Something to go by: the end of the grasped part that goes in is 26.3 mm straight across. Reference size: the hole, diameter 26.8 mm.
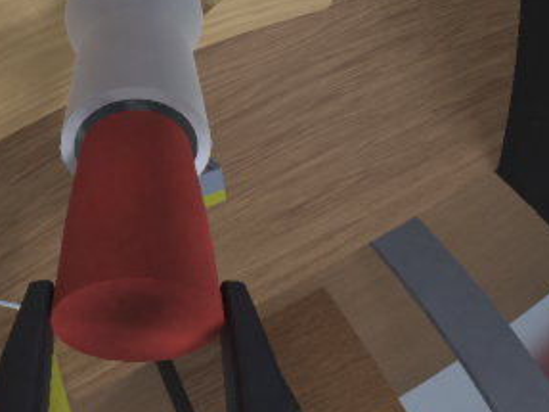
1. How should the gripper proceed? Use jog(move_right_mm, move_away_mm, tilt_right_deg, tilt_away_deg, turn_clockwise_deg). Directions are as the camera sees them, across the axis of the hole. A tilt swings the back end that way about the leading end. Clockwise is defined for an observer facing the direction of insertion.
jog(0.1, 0.0, 0, -1, 0)
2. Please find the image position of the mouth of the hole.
[135, 149]
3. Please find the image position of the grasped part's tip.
[135, 154]
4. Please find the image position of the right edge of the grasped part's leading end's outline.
[190, 154]
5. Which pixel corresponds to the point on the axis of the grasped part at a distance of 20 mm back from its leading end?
[136, 223]
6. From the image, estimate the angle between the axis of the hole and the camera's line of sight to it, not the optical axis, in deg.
39°
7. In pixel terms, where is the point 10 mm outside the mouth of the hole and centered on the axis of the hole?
[136, 180]
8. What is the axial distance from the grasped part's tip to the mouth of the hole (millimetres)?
1 mm
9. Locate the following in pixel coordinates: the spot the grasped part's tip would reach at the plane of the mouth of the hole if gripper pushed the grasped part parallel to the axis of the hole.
[135, 150]
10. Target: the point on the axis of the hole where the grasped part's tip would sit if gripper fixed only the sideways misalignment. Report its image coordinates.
[136, 153]
